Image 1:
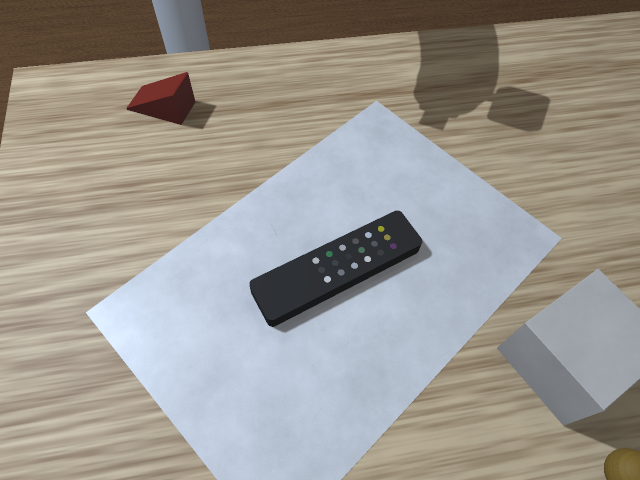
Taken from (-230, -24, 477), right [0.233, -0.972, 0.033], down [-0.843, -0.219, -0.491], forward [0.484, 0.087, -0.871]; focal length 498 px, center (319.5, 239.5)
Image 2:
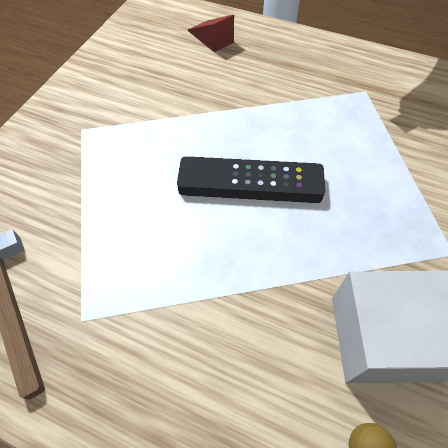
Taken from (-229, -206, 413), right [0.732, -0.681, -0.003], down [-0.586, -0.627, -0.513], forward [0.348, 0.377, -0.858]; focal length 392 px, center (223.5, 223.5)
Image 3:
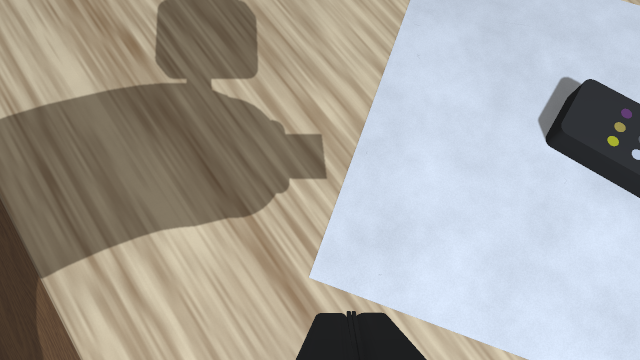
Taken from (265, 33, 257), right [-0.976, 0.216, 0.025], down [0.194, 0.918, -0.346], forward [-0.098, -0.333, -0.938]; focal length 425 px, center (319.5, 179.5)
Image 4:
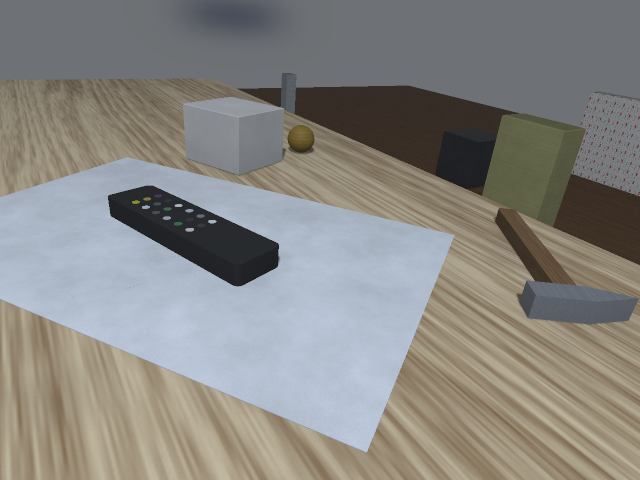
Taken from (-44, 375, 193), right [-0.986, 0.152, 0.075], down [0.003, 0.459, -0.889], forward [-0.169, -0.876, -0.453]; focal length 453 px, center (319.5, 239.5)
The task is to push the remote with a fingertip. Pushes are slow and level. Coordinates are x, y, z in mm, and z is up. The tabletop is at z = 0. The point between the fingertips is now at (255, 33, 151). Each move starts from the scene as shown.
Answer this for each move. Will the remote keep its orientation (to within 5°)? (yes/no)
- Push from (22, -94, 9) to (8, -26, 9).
no
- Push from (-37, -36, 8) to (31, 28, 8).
no
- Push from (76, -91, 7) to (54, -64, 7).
yes
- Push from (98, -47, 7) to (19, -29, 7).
no
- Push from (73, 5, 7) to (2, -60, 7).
no
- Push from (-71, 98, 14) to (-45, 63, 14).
yes
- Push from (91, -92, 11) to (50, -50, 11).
yes
